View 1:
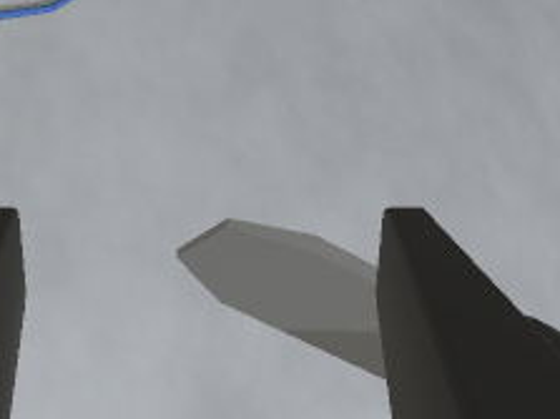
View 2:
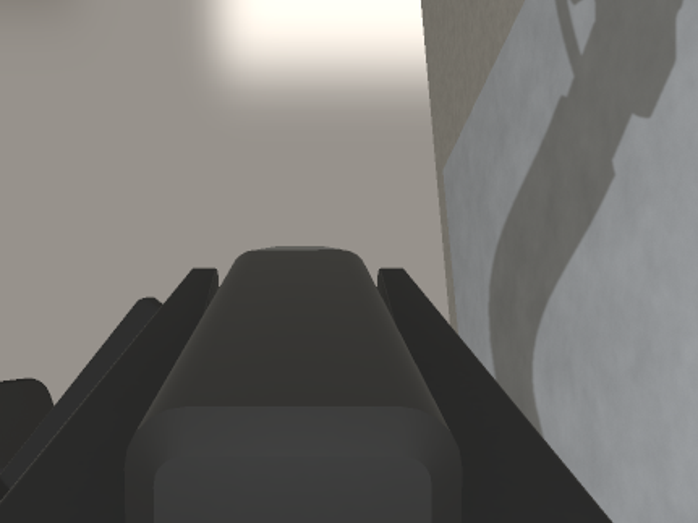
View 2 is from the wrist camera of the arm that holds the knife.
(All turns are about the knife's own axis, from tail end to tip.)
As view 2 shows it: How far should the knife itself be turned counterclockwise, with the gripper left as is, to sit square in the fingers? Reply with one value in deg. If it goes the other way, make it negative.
0
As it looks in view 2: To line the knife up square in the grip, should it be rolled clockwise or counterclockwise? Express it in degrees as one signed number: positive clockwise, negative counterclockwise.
0
